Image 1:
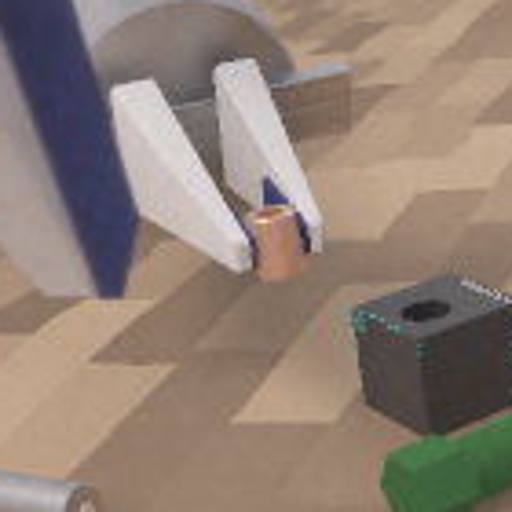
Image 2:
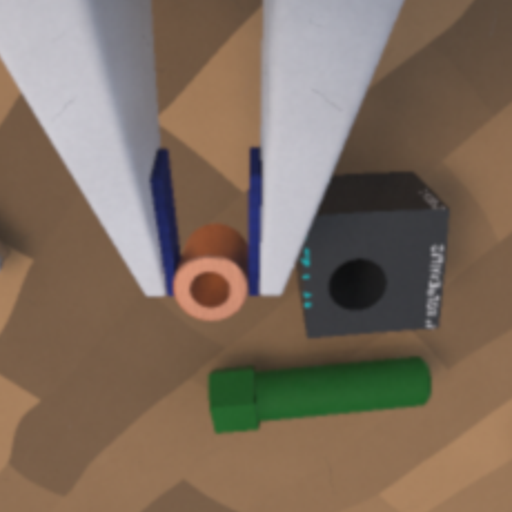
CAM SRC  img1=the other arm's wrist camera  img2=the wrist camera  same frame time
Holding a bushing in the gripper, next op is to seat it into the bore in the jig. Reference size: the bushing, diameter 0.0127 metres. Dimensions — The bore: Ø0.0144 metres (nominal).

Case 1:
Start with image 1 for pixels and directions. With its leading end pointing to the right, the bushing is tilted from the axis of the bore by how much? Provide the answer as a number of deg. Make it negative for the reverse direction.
2
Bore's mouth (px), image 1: (426, 310)
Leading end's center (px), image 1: (283, 271)
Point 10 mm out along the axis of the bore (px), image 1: (421, 275)
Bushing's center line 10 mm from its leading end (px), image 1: (274, 234)
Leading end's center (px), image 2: (216, 253)
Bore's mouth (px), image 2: (357, 285)
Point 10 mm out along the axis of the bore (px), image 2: (365, 306)
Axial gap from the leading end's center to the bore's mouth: 16 mm
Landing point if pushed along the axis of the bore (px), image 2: (219, 223)
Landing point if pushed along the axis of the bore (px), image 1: (293, 327)
